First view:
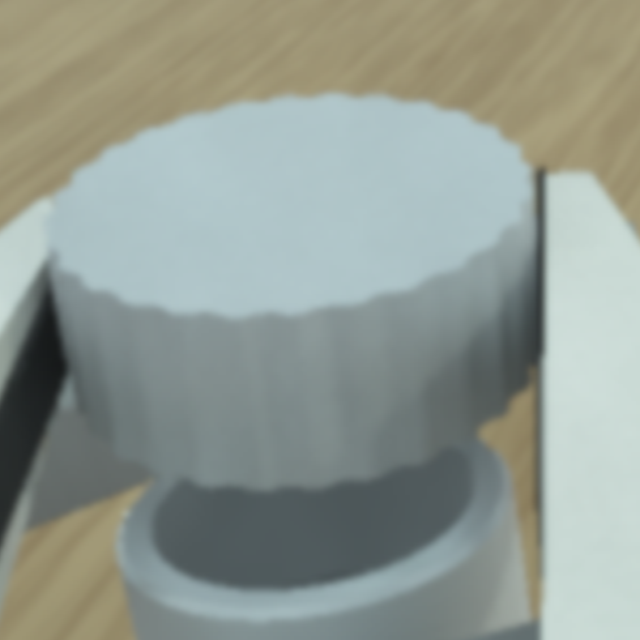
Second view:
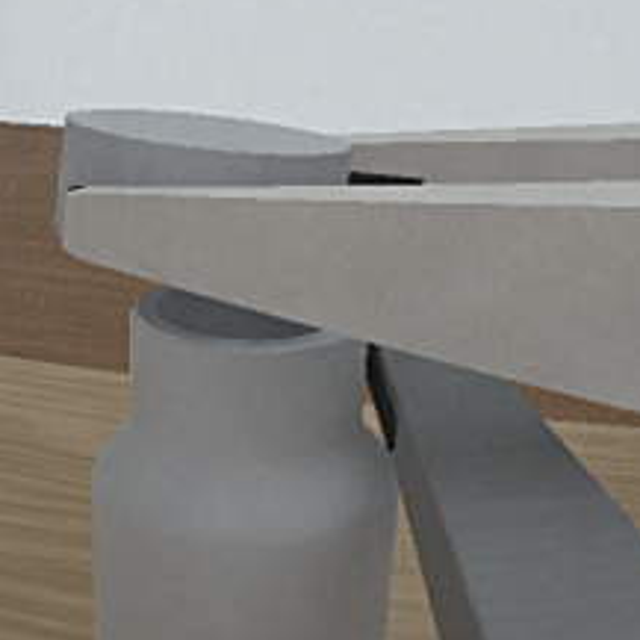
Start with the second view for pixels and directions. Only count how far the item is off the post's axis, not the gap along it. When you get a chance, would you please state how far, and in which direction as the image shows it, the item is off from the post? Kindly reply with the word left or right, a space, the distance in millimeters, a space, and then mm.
left 6.4 mm

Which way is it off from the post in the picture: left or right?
Left

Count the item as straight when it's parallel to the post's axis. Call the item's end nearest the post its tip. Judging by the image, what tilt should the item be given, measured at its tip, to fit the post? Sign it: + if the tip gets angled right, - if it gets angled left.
6°

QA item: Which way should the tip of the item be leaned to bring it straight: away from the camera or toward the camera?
The tip should be leaned 4° away from the camera.

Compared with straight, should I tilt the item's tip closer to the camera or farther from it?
Farther from the camera.

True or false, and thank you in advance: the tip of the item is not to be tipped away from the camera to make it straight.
False
